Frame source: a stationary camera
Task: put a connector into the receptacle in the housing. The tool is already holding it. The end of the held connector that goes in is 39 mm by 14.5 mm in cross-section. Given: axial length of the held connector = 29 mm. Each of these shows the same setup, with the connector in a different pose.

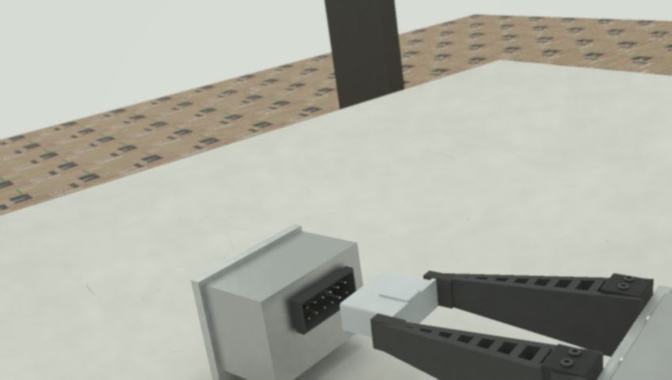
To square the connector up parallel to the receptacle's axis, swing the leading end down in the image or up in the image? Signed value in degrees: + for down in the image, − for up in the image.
-1
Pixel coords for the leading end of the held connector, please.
(363, 299)
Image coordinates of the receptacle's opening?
(329, 300)
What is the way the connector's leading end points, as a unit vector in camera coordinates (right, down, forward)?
[-0.81, -0.12, 0.58]

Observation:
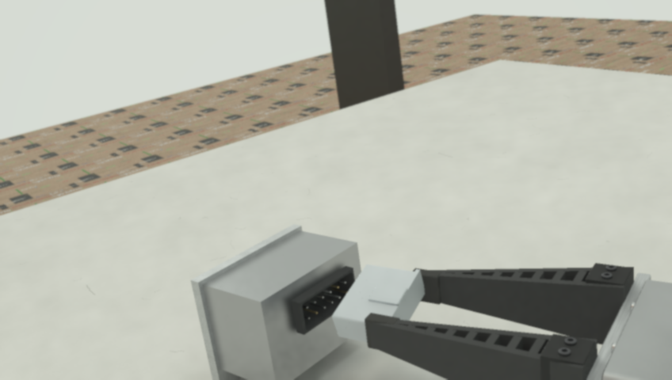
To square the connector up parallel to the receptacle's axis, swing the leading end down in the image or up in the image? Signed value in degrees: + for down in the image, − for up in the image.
-4
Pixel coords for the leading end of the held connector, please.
(353, 299)
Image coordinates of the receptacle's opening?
(329, 300)
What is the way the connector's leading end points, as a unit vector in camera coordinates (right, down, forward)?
[-0.85, -0.09, 0.51]

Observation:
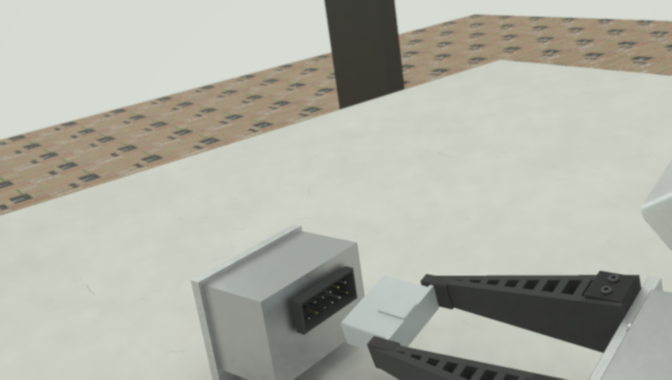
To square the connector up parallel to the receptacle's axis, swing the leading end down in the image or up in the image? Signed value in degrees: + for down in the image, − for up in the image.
2
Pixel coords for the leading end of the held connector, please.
(366, 308)
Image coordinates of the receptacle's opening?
(329, 300)
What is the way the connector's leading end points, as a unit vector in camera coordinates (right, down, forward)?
[-0.77, -0.16, 0.62]

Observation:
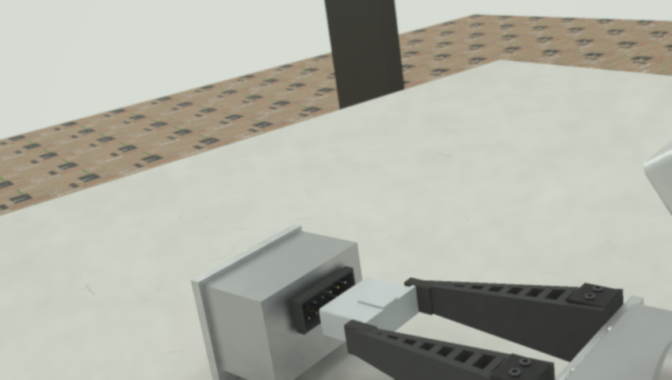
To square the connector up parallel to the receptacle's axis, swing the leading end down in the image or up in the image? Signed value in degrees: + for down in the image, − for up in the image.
0
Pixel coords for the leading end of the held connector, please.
(346, 304)
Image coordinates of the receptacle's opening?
(329, 300)
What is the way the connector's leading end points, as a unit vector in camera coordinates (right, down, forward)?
[-0.75, -0.12, 0.65]

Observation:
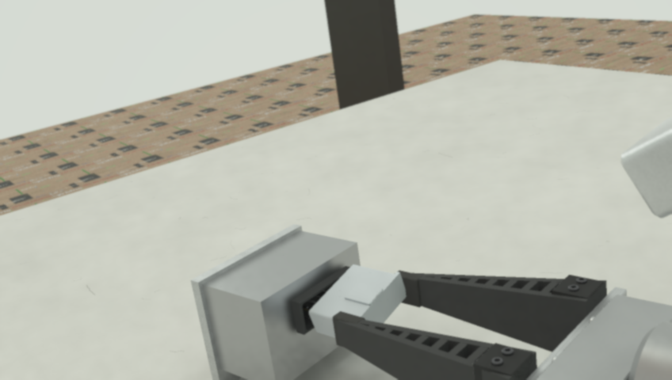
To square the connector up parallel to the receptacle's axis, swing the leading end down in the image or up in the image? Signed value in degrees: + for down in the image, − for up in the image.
0
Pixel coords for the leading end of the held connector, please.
(335, 297)
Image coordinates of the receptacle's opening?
(329, 300)
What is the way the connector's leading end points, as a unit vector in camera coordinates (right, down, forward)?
[-0.75, -0.12, 0.65]

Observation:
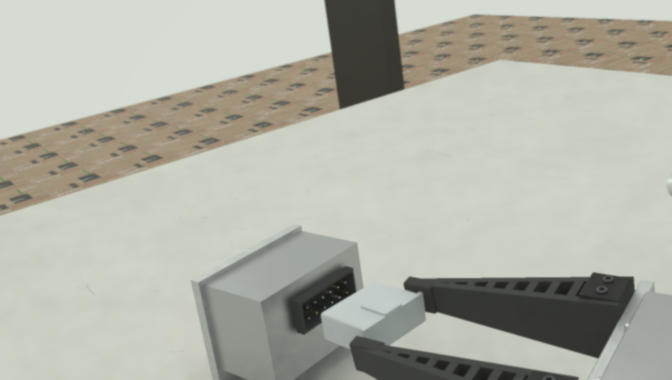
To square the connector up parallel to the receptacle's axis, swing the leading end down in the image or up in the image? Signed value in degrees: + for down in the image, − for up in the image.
3
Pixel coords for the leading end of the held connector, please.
(351, 309)
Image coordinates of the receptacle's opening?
(329, 300)
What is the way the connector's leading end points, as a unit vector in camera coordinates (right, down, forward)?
[-0.69, -0.15, 0.71]

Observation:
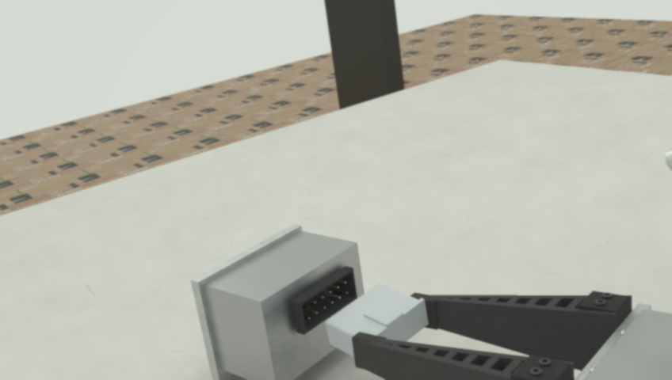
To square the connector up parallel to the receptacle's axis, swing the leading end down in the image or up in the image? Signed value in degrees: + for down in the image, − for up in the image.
7
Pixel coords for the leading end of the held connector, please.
(355, 313)
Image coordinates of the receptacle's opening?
(329, 300)
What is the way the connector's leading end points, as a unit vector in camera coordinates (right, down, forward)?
[-0.67, -0.22, 0.71]
